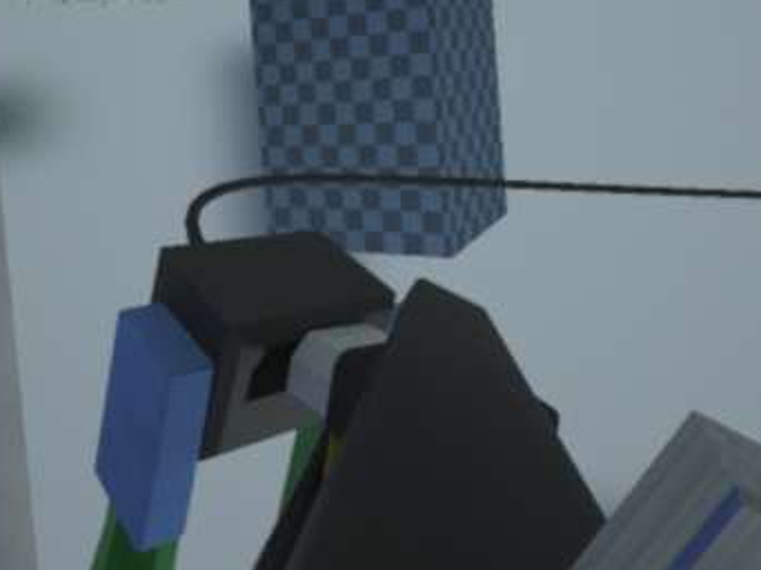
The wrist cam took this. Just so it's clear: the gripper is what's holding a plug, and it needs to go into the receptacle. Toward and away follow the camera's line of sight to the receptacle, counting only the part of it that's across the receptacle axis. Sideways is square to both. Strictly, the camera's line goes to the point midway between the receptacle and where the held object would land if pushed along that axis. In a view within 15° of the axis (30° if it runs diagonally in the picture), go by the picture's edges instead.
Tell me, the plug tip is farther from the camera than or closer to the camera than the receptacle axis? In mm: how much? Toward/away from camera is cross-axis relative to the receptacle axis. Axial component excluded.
Farther, 3.8 mm
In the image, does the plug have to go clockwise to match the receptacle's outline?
No.
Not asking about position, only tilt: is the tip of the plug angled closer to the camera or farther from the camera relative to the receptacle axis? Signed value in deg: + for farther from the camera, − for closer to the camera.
8
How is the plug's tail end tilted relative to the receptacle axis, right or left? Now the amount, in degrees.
Right, 9°
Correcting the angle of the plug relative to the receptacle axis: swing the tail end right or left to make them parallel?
Left
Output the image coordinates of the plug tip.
(334, 353)
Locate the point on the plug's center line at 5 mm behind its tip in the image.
(351, 364)
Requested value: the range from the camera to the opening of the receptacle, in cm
13.5 cm
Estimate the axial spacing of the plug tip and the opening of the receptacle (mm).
1.2 mm
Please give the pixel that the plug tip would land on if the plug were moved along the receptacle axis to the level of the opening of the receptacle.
(330, 349)
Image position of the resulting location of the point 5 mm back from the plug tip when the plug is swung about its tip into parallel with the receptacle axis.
(349, 369)
